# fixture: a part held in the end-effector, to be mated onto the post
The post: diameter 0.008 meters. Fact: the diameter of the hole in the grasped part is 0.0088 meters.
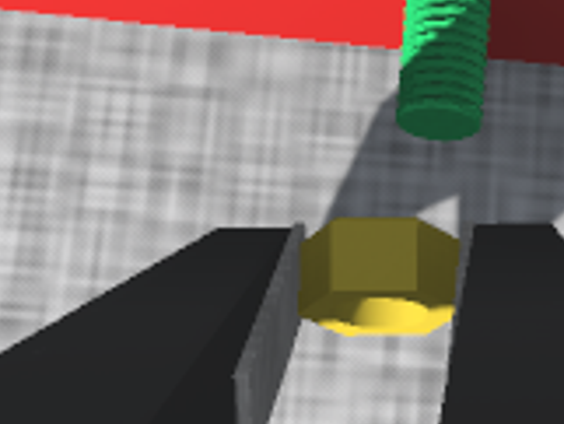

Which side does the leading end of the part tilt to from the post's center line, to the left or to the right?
Left
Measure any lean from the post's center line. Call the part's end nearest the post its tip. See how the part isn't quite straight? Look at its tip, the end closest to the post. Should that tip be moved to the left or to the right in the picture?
Right
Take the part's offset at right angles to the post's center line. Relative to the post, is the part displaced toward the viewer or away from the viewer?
Away from the viewer
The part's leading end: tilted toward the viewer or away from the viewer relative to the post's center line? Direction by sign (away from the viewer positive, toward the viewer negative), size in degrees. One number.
-1
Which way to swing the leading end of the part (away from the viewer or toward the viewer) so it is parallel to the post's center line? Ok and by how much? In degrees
Away, 1°
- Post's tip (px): (438, 124)
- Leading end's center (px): (381, 240)
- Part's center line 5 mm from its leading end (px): (380, 294)
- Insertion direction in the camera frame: [0.05, -0.92, 0.38]
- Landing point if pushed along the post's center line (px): (390, 141)
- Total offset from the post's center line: 0.63 cm
